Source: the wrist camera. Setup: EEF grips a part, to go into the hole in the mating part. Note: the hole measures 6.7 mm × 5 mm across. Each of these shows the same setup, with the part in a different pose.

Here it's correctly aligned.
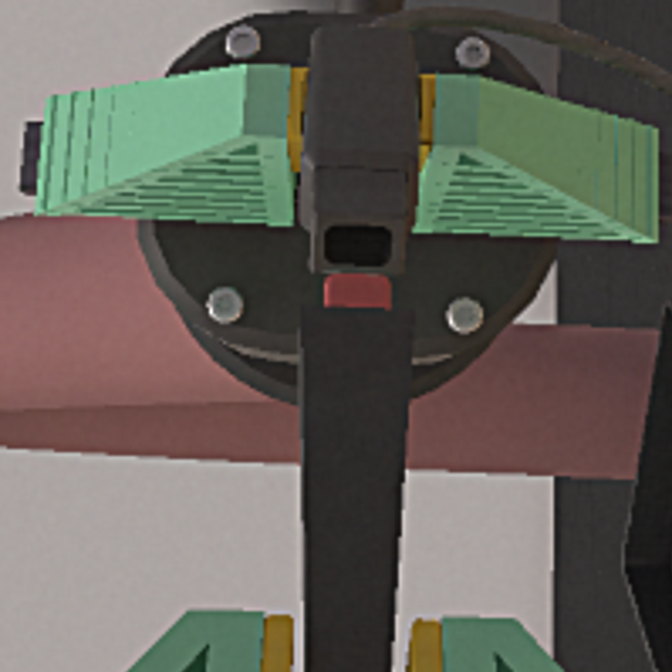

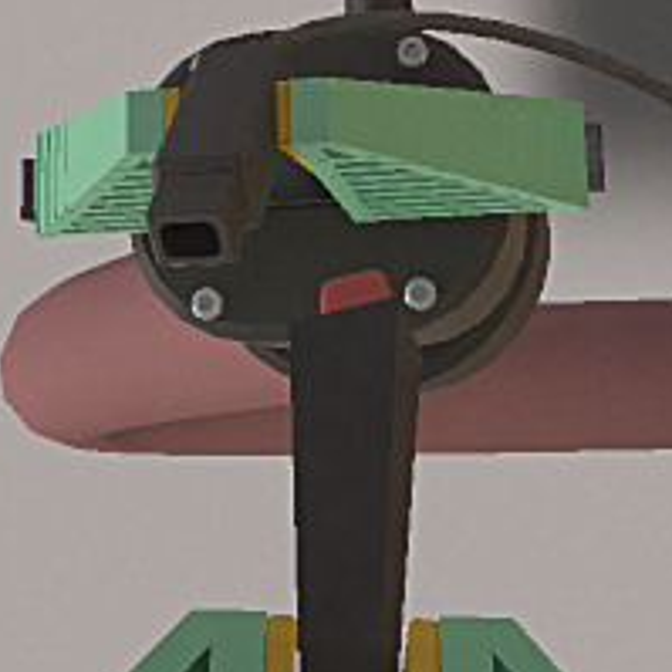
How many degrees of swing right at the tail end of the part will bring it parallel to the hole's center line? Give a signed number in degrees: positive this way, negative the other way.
-5.6
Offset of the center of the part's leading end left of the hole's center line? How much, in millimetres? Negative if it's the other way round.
-17.7
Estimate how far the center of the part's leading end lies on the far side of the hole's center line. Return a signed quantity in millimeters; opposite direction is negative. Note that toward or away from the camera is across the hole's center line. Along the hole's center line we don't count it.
-16.8
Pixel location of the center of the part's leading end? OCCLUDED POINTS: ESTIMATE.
(357, 291)
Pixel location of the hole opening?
(190, 240)
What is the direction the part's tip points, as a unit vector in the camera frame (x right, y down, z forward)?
[-0.03, -0.53, 0.85]

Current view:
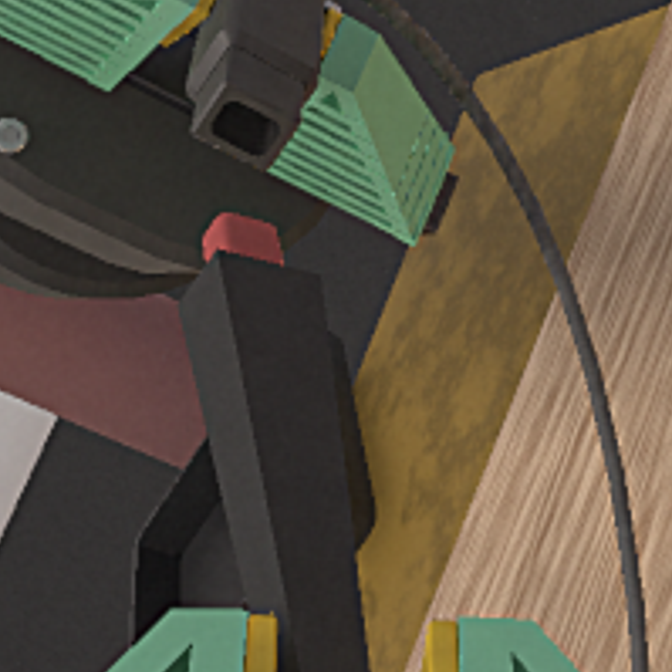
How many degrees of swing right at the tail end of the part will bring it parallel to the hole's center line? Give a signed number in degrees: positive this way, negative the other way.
-13.2
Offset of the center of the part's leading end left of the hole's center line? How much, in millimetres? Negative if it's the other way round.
-0.9
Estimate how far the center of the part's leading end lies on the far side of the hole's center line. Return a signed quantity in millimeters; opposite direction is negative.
-2.1
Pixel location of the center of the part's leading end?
(239, 233)
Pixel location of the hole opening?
(245, 128)
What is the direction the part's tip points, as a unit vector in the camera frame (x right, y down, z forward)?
[-0.22, -0.66, 0.72]

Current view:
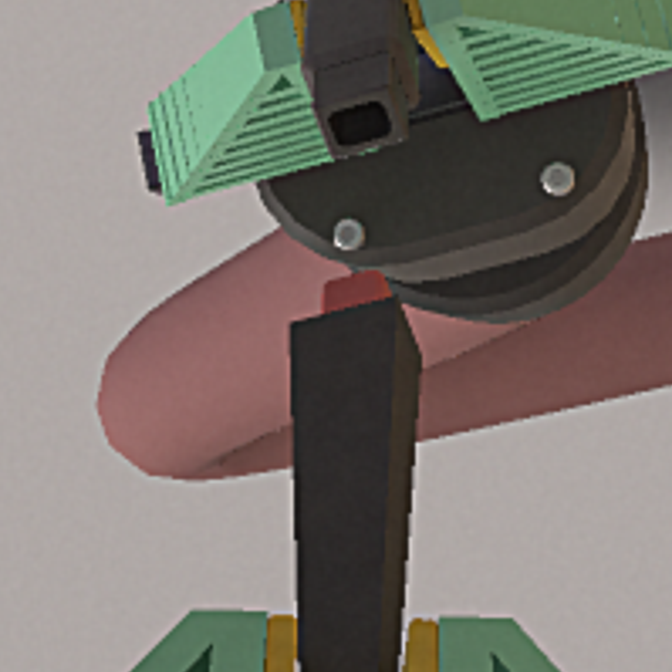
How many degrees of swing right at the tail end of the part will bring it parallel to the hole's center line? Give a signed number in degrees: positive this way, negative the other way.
+0.2
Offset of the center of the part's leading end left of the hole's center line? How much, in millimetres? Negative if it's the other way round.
0.0
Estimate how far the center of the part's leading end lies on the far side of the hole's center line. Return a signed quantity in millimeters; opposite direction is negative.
-0.1
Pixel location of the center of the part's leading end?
(357, 291)
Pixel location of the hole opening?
(360, 124)
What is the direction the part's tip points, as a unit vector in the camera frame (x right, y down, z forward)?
[-0.03, -0.53, 0.85]

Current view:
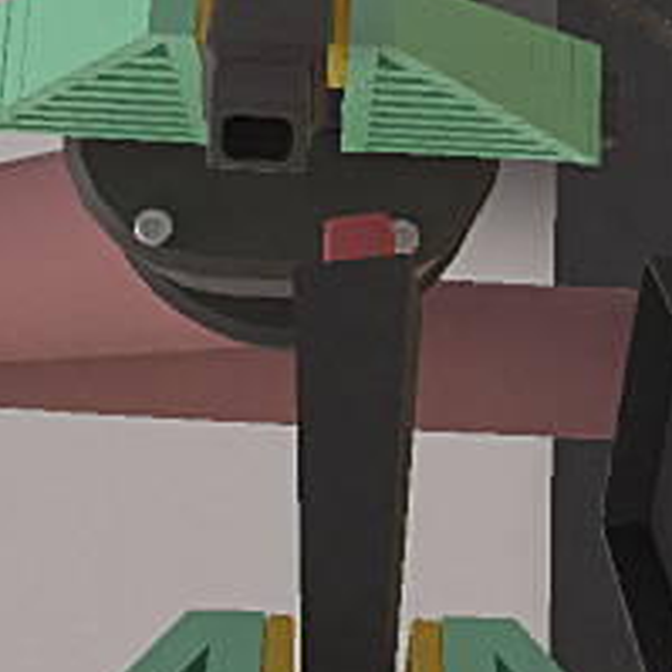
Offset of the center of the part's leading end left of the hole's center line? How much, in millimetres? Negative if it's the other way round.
-10.1
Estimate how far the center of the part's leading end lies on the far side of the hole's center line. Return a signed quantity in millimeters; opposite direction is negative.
+3.9
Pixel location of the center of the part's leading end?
(360, 231)
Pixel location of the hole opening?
(257, 138)
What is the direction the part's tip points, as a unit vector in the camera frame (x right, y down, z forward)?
[-0.01, -0.66, 0.75]

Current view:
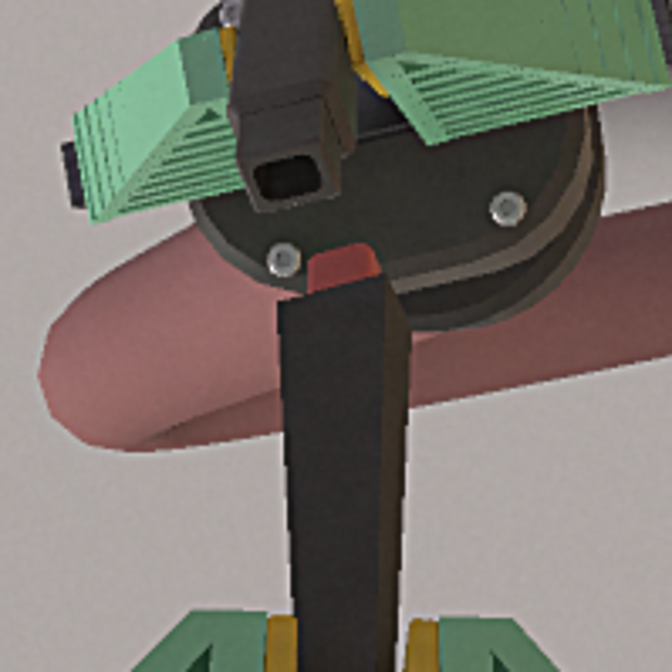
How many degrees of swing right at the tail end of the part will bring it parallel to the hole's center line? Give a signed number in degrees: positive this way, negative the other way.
-0.7
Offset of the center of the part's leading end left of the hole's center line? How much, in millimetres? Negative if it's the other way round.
-5.8
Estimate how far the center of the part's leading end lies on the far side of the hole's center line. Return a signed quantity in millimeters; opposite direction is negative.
-2.1
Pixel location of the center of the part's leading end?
(344, 264)
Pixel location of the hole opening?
(287, 178)
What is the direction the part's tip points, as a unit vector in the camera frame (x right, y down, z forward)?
[-0.05, -0.59, 0.81]

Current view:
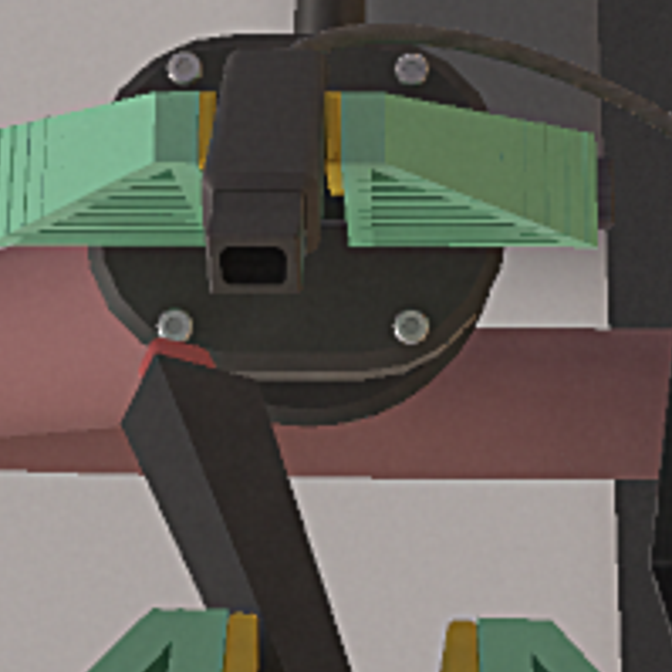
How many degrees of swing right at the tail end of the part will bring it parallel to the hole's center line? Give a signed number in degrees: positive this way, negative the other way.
-17.7
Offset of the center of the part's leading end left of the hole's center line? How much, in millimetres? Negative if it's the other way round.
+6.0
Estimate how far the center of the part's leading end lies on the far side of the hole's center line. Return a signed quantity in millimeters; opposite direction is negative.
+3.1
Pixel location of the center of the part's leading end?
(173, 361)
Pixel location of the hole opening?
(253, 266)
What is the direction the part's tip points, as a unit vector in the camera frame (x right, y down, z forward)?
[-0.36, -0.37, 0.86]

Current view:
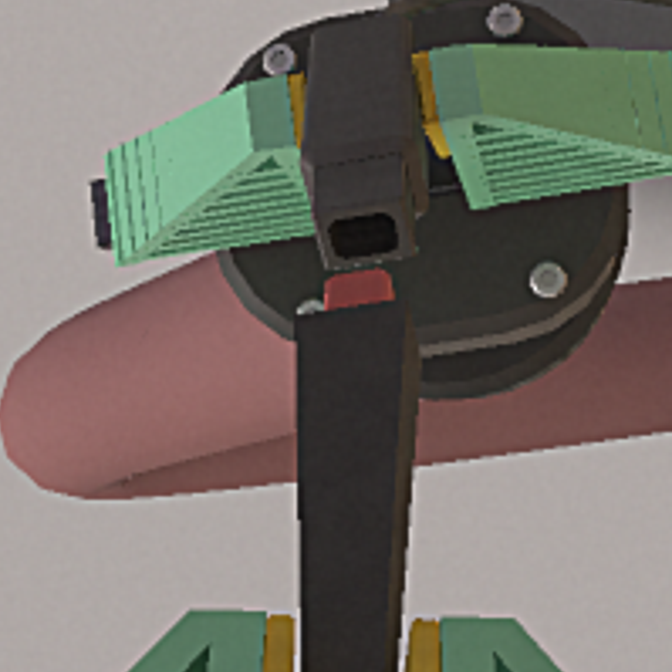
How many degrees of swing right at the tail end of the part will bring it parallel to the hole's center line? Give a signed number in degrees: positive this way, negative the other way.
+0.3
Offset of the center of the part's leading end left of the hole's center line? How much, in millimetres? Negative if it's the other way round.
+0.2
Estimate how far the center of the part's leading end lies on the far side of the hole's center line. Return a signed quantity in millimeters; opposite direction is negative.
+0.1
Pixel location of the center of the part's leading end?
(360, 289)
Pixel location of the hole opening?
(363, 236)
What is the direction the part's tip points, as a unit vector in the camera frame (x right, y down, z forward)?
[-0.02, -0.53, 0.85]
